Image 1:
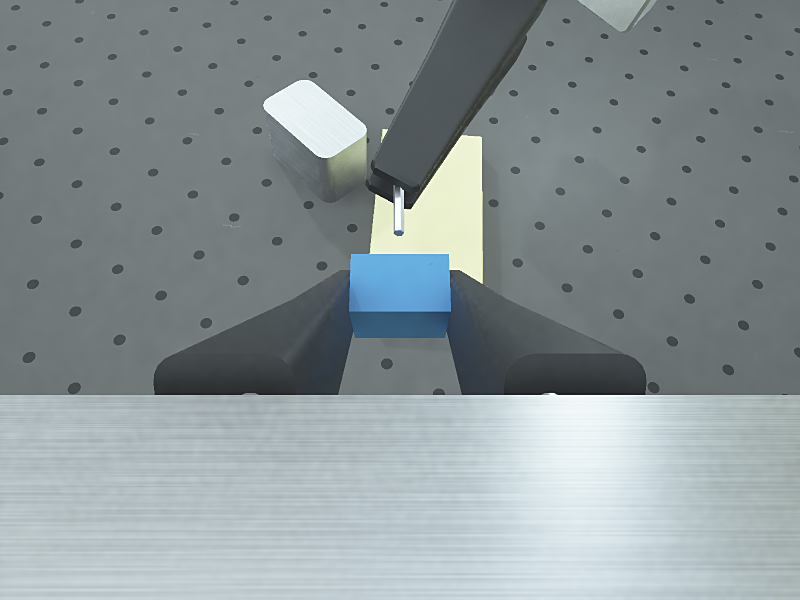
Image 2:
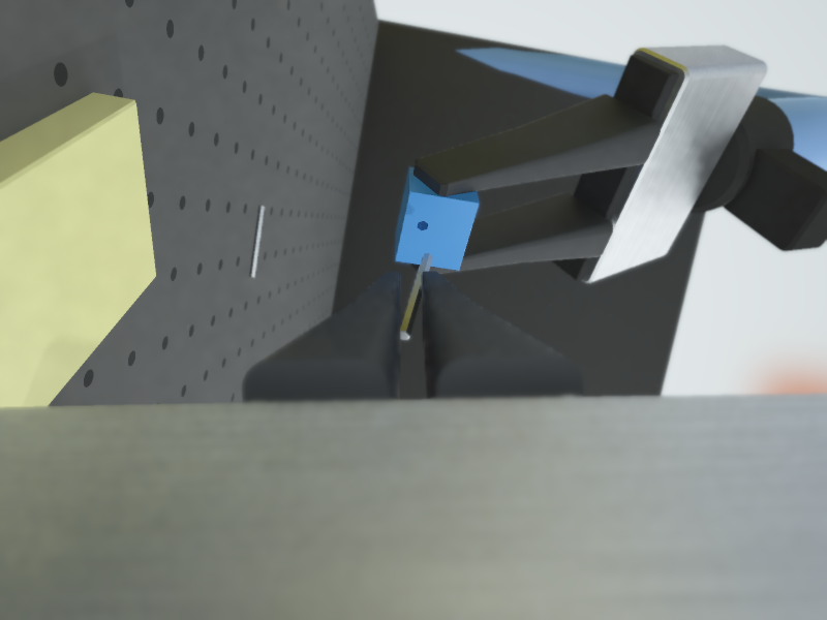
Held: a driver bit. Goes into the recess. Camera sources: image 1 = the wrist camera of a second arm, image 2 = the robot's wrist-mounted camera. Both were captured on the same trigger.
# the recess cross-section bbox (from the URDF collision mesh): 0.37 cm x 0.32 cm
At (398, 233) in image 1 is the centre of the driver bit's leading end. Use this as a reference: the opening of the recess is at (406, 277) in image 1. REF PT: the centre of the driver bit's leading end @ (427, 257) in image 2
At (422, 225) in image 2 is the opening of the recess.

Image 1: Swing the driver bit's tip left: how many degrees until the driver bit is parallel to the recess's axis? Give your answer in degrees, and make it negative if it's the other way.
0
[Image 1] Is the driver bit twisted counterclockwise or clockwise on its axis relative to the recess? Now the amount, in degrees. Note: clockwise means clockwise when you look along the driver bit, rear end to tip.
Clockwise, 12°
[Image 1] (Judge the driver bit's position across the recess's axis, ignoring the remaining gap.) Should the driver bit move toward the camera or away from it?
away
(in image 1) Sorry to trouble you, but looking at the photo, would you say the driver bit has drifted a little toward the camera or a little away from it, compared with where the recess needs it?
toward
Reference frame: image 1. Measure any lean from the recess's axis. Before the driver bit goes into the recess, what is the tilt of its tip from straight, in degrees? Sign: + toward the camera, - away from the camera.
+12°
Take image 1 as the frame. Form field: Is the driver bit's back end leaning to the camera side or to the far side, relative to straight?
The back end leans 12° to the far side.
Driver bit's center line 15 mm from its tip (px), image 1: (398, 195)
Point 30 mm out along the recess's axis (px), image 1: (406, 186)
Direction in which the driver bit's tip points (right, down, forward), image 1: [0.00, 0.84, -0.55]
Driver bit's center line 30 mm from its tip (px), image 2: (408, 320)
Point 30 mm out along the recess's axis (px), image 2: (425, 285)
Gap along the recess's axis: 13.1 mm
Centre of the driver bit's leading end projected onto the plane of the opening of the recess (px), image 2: (426, 232)
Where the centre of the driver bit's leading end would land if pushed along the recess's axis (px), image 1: (398, 274)
